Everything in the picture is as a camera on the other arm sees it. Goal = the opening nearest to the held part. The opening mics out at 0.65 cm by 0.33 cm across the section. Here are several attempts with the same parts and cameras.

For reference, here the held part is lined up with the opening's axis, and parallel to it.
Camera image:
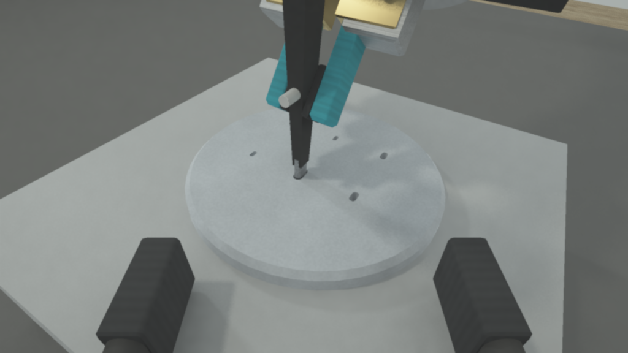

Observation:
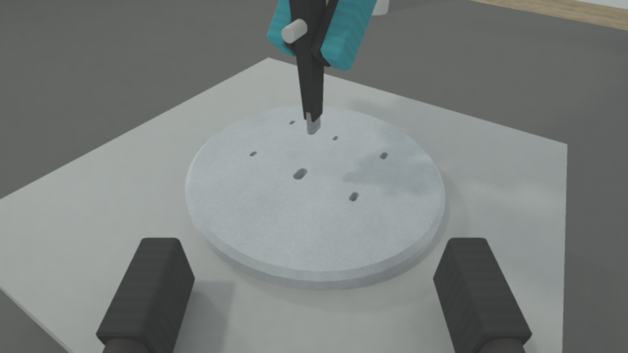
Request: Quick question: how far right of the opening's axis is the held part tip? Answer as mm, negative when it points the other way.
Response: 3.8
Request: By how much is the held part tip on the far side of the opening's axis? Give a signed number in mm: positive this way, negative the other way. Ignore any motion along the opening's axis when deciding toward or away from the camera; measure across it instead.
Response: -2.3
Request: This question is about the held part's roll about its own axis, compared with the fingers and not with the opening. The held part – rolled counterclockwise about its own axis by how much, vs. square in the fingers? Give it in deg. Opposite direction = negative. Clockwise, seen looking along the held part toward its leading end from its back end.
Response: 0.2
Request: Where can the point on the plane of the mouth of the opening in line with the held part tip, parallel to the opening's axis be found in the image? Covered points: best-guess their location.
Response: [311, 178]

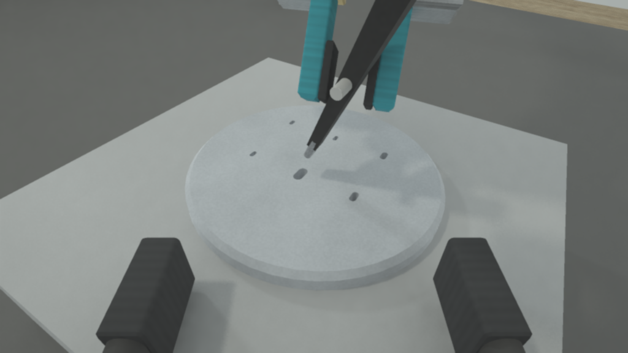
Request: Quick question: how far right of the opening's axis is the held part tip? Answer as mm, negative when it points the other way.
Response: 2.8
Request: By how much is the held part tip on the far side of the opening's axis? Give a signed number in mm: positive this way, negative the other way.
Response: -0.1
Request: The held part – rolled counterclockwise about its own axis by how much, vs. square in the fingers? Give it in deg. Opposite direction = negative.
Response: -16.1
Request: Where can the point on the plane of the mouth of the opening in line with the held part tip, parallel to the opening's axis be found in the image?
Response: [308, 174]

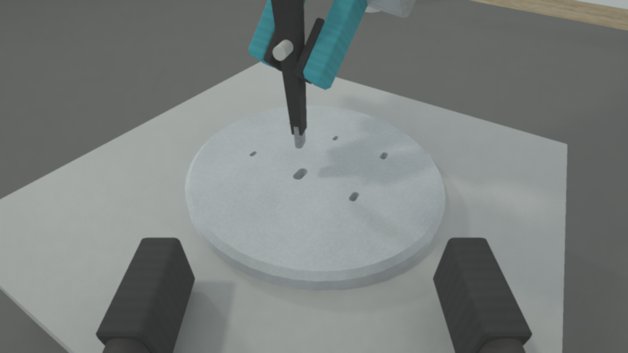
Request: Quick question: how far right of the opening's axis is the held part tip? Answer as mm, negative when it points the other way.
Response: -0.2
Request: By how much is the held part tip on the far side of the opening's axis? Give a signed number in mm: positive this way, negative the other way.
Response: 0.1
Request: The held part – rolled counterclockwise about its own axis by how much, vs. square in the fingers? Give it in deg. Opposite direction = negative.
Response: 14.3
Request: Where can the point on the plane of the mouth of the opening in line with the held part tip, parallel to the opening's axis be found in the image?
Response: [299, 173]

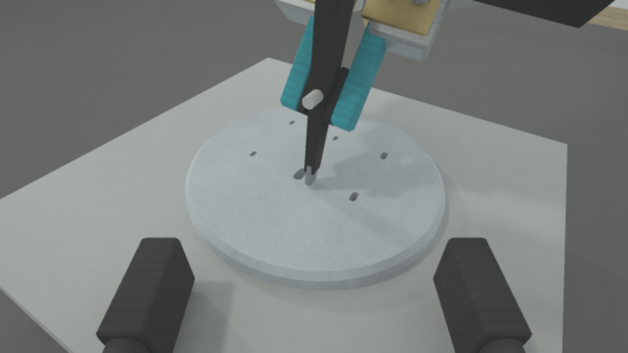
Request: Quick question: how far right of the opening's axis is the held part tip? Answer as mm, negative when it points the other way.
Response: 3.4
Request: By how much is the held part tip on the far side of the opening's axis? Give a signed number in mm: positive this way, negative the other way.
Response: -5.4
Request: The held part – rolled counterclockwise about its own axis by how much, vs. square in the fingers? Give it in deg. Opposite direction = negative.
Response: -0.4
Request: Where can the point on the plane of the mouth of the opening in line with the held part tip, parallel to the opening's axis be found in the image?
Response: [310, 184]

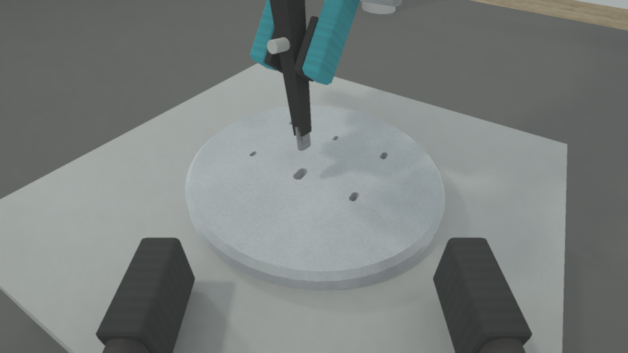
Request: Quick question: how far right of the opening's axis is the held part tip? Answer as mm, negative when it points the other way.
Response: 1.1
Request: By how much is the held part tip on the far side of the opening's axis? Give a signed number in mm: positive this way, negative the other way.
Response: -0.7
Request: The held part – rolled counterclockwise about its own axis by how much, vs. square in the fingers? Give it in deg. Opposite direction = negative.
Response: -0.8
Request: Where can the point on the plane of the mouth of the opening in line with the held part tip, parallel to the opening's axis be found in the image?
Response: [303, 175]

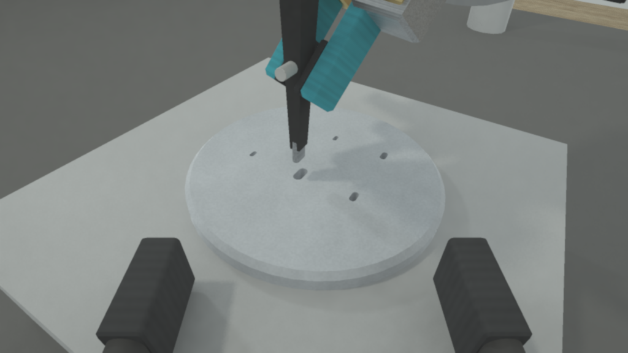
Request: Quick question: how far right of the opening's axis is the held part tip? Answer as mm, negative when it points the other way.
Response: -0.7
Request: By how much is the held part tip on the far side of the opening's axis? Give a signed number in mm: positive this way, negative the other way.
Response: -1.4
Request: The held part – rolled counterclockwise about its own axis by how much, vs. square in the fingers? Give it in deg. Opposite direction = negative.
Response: 21.6
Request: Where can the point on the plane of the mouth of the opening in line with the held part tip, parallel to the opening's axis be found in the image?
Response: [298, 176]

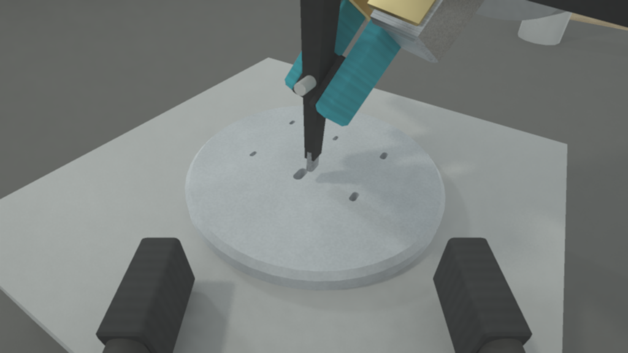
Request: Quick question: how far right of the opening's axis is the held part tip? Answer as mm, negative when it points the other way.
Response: 4.0
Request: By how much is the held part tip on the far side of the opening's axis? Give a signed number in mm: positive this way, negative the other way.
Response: -2.1
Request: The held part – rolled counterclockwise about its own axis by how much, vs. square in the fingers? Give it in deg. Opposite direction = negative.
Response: 28.6
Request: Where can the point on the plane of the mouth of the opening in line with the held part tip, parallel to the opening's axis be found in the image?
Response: [311, 178]
